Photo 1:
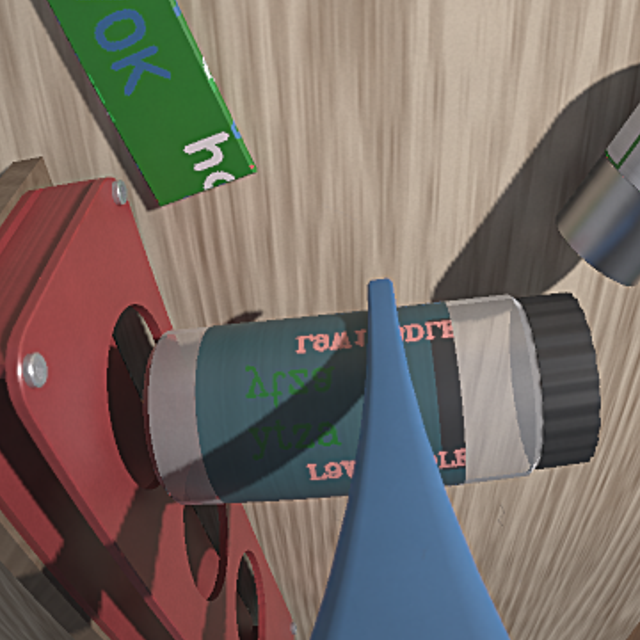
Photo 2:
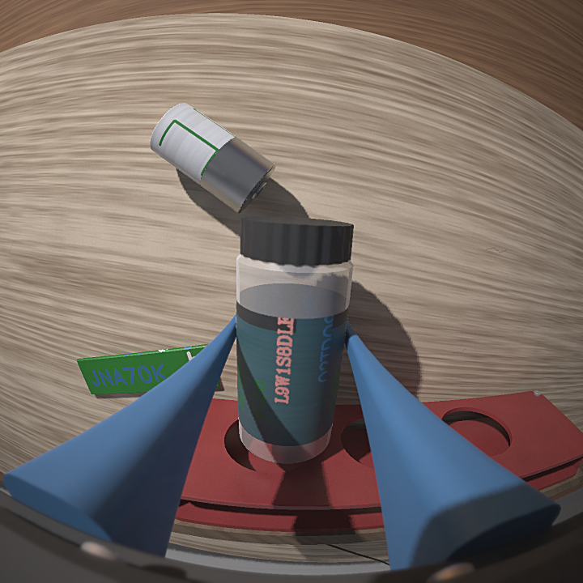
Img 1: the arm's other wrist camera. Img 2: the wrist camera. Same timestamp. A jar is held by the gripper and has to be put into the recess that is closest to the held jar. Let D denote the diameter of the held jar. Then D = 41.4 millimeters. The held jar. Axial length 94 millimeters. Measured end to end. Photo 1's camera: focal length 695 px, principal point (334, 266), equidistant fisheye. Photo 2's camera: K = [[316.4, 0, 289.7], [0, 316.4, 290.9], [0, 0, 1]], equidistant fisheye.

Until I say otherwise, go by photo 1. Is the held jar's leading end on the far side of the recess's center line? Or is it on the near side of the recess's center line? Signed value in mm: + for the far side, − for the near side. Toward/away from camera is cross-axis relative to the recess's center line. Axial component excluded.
4

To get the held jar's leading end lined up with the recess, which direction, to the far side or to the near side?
near side
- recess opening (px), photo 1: (145, 396)
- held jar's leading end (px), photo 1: (172, 417)
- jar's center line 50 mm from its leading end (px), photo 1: (385, 400)
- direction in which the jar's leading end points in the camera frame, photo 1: [-0.99, 0.11, 0.08]
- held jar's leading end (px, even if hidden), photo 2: (284, 434)
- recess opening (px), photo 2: (270, 439)
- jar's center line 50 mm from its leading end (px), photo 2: (290, 336)
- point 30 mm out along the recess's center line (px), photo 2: (271, 387)
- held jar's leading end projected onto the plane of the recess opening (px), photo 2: (284, 441)
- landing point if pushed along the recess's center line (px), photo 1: (153, 419)

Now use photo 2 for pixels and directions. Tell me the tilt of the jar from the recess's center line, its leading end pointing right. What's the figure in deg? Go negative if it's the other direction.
-0.1
